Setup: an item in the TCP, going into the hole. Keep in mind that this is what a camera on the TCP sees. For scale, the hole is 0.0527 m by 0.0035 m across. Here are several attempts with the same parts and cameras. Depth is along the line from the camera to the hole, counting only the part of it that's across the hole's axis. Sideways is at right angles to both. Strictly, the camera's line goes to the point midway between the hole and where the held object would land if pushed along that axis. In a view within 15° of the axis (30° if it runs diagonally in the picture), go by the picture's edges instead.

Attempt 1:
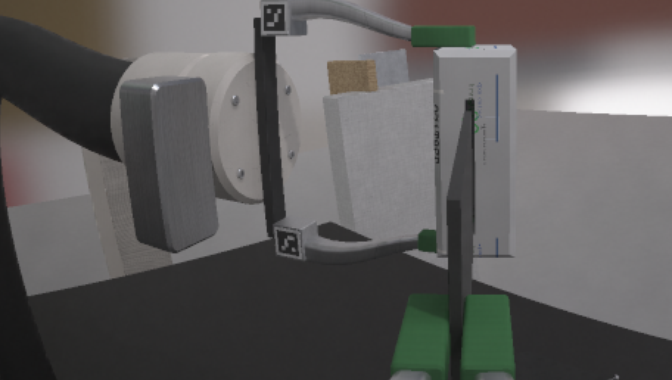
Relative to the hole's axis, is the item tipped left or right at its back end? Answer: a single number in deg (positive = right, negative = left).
0
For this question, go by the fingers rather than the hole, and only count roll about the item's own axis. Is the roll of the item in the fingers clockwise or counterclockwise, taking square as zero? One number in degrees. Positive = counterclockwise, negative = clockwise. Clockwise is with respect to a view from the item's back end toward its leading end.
0
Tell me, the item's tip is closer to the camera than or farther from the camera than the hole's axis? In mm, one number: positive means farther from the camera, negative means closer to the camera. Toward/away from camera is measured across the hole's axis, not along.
0.0

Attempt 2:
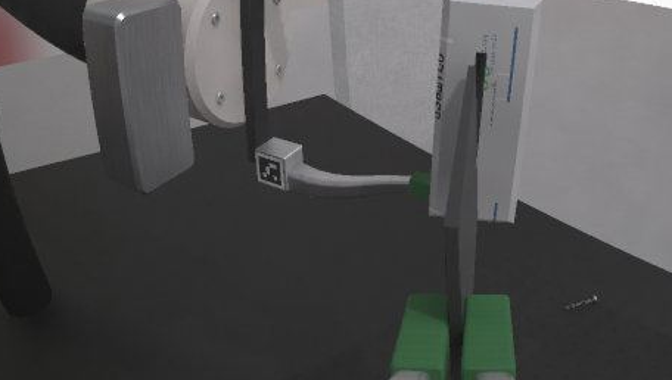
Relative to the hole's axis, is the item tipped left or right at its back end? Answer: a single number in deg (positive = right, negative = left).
0
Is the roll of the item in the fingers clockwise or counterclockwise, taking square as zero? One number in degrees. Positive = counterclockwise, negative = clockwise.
0
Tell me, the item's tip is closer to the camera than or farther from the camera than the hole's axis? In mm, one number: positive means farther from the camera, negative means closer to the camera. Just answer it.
3.0

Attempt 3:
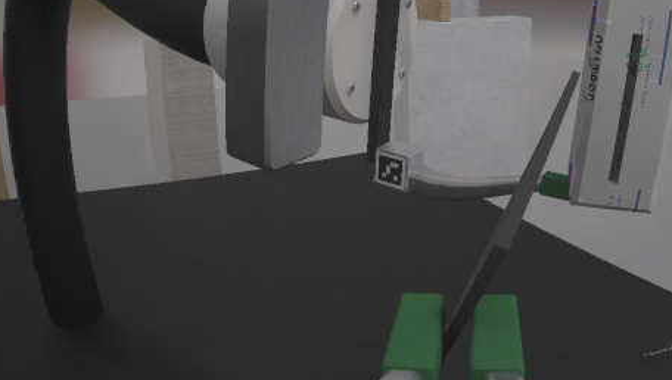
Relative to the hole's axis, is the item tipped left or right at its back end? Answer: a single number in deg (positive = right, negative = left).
-10
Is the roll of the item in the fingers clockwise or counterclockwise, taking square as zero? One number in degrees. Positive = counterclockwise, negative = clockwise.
-22
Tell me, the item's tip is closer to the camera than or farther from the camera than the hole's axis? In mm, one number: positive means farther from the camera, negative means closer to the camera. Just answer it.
1.0

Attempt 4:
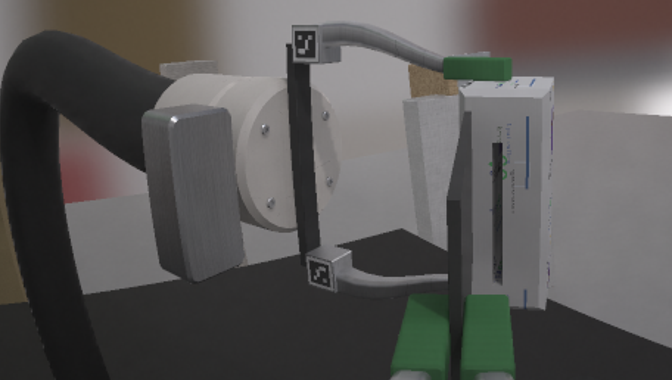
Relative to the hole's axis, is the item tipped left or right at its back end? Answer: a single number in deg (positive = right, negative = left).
8
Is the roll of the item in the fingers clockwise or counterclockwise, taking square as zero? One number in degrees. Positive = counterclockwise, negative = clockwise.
0
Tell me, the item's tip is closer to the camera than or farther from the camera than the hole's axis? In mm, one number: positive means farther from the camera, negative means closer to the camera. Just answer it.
-6.8

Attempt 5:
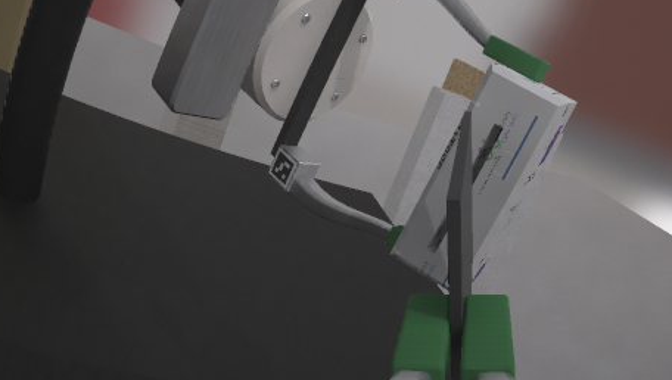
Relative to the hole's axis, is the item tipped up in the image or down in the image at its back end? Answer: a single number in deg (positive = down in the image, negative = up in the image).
14
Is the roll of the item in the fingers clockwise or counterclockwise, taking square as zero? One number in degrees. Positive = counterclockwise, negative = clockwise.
0
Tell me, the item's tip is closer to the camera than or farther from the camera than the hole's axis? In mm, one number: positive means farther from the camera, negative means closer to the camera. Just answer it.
-5.0

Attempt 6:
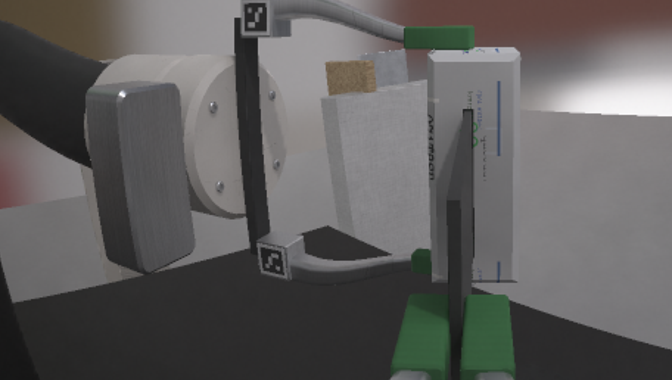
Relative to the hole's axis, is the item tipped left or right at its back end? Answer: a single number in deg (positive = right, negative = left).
0
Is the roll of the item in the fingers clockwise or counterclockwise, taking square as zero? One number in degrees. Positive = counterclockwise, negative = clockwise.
0
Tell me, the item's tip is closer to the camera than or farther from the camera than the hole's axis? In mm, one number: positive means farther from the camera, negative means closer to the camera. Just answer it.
0.1

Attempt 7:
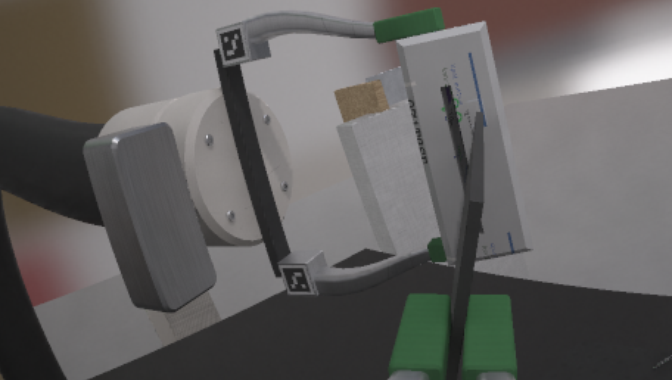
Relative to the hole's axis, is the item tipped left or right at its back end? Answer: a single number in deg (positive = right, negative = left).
0
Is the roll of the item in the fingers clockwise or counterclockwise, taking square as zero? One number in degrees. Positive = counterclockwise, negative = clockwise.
-8
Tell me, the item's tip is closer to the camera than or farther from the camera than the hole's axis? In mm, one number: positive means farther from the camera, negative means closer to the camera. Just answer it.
7.7

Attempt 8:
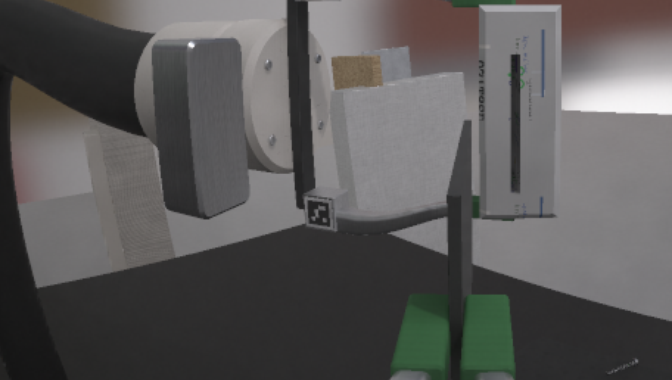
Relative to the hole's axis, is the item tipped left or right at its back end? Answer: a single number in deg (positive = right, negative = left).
0
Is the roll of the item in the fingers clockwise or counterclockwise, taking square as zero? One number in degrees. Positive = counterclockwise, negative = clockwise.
0
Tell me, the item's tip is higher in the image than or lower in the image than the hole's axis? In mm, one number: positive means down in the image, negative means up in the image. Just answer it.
19.4
